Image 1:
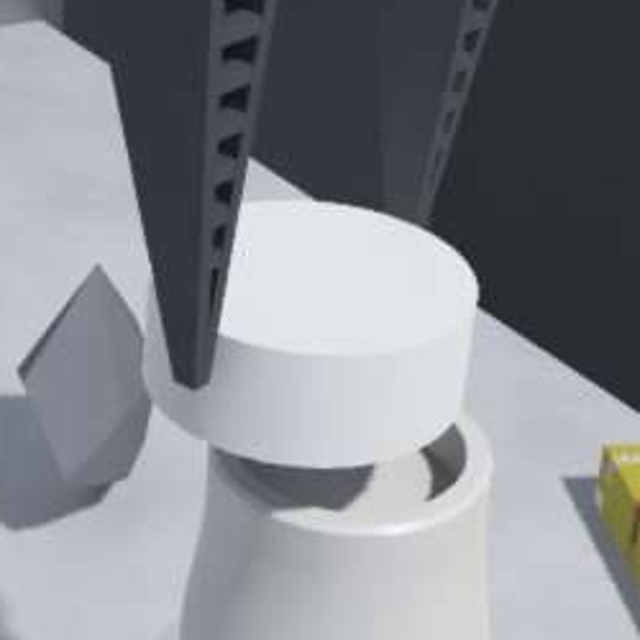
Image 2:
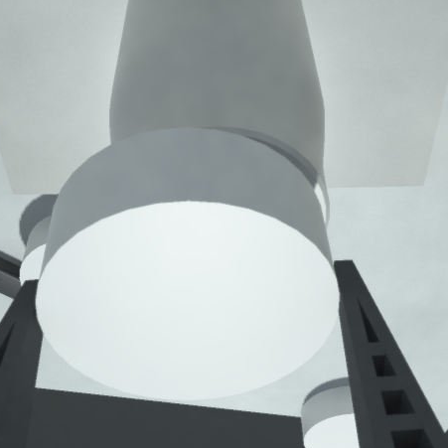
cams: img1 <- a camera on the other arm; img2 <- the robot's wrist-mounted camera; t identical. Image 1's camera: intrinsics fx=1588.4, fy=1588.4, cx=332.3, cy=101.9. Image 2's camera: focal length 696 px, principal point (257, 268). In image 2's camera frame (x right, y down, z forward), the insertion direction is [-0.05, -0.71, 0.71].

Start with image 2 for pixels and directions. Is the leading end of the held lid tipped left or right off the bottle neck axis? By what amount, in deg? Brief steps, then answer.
Leading end at (190, 239)
10 mm back along its center line: (190, 277)
If it were straight, that would be at (189, 277)
The difference has a component of 1.3 px right
At about 5.51 px/mm, that's 1.3 / 5.51 = 0.2 mm
Its tail end leans asin(0.2 / 10) = 1° that way, so its leading end points left
=> 1 degree left

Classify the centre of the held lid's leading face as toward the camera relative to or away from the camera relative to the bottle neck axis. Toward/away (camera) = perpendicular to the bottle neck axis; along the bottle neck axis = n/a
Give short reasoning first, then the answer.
Image 2: leading end at (190, 239), bottle neck at (220, 223)
Image 1: leading end at (303, 376), bottle neck at (351, 442)
Let g be the gap along the axis, d the offset away from image 2's camera, and s the offset to the right in image 2
s ≈ -6.0 mm
In image 2 it looks 3.1 mm out along the axis: 0.66 g + 0.75 d + 0.02 s = 3.1
In image 1 it looks 9.7 mm out along the axis: 0.83 g - 0.34 d + 0.44 s = 9.7
Solving: g = 12.2 mm, d = -6.5 mm
=> Toward

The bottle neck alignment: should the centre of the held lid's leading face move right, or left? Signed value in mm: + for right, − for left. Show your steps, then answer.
Leading end at (190, 239), bottle neck at (220, 223)
Gap along the axis ≈ 12.2 mm
Pushed straight on, it lands at (191, 199)
Its miss has a component of 29.0 px left
Scale that way ≈ 4.81 px/mm
Offset = 29.0 / 4.81 = 6.0 mm
=> 6.0
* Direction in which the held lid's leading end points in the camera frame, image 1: [-0.10, 0.93, 0.36]
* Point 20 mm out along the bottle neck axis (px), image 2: (221, 292)
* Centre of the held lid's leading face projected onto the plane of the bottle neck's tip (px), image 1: (298, 439)
